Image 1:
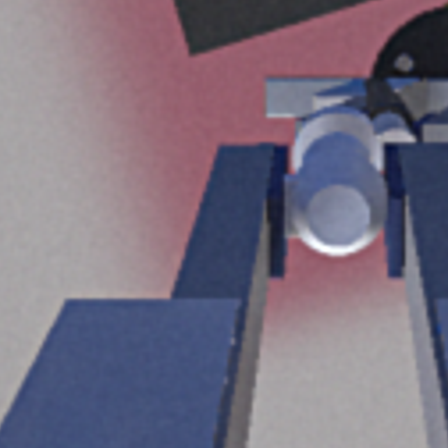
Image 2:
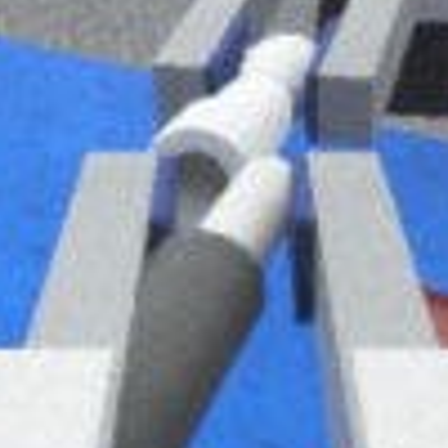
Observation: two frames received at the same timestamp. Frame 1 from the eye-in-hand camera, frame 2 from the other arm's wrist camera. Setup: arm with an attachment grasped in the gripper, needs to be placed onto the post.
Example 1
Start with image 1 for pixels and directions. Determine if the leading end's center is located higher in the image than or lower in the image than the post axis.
higher

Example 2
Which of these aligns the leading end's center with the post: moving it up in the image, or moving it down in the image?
down

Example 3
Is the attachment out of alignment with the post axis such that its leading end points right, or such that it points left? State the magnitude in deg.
0°
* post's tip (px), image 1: x=395, y=152
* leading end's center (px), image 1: x=337, y=147
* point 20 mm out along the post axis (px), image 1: x=401, y=168
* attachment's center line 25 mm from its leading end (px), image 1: x=337, y=167
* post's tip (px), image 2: x=270, y=191
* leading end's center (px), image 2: x=196, y=183
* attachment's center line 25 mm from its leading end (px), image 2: x=241, y=130
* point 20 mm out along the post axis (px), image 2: x=302, y=144
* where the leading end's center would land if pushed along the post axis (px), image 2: x=185, y=196
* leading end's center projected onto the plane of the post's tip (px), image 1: x=337, y=143
